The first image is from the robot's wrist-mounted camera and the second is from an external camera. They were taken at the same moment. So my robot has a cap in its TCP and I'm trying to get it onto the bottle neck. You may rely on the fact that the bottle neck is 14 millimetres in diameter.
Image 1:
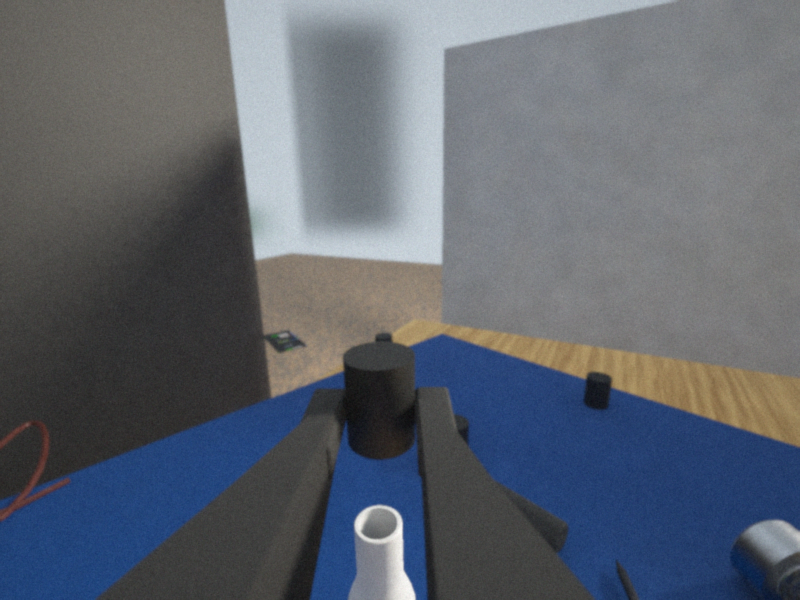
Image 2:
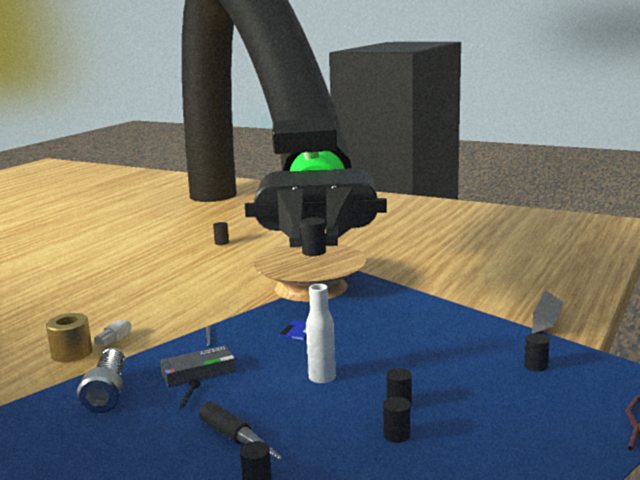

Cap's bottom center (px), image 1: (381, 438)
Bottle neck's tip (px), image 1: (378, 523)
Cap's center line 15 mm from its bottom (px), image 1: (380, 388)
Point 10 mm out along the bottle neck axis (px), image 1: (376, 494)
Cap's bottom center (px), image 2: (314, 252)
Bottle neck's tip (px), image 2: (318, 287)
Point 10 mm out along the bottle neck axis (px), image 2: (317, 275)
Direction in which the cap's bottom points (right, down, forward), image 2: [0.04, 0.95, 0.32]
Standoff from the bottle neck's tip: 28.5 mm
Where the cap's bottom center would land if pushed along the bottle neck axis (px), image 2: (315, 287)
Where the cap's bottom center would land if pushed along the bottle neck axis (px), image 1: (385, 523)
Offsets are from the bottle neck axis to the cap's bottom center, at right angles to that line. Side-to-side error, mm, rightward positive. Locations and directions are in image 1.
2.0 mm
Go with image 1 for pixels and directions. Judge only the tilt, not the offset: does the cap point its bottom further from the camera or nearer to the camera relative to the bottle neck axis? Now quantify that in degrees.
0°
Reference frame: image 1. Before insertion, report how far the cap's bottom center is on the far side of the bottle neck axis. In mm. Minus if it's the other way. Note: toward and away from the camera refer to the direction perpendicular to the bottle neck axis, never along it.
-0.2
